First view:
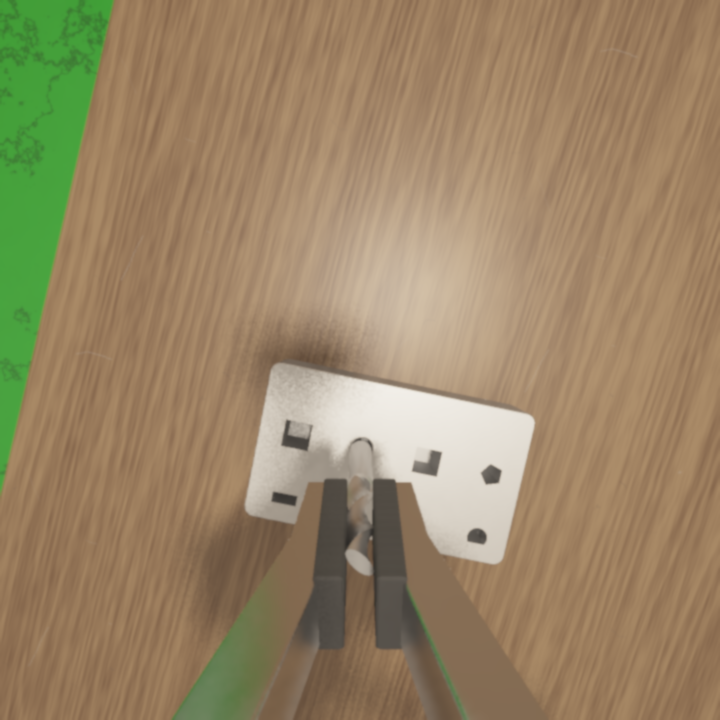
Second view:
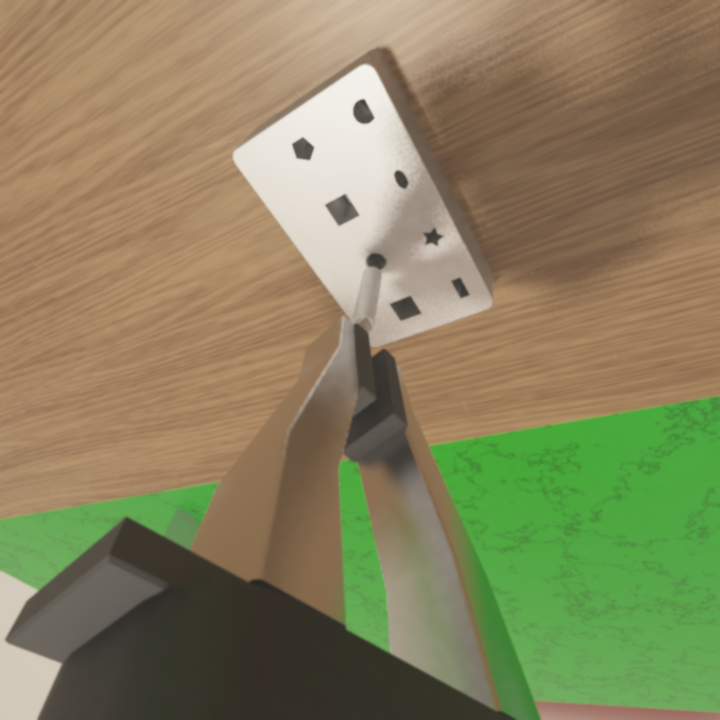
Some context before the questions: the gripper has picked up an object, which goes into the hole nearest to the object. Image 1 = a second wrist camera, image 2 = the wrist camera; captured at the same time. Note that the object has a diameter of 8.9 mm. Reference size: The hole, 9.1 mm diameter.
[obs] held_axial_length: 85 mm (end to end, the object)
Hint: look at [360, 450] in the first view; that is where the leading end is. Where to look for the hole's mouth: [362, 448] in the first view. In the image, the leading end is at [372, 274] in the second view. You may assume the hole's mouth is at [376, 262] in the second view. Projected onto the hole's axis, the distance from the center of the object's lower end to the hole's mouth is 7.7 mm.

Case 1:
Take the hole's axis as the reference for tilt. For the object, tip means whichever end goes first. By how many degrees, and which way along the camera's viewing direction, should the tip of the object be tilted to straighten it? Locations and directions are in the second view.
3° toward the camera

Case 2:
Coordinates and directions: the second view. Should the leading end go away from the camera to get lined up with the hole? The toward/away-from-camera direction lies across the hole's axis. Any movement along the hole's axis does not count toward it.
No

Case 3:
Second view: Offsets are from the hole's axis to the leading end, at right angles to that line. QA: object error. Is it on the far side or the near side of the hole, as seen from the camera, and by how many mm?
Far side, 1.4 mm
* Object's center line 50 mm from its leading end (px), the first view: [360, 501]
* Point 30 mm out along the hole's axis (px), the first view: [362, 469]
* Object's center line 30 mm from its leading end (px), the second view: [364, 313]
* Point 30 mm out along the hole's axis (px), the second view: [365, 301]
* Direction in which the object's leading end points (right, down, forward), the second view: [0.12, -0.65, 0.75]
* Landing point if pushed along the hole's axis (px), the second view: [375, 265]
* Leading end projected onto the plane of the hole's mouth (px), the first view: [360, 445]

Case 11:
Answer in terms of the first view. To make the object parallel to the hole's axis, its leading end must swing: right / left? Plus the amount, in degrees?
0°

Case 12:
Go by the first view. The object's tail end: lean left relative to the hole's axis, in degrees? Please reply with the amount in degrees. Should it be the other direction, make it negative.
0
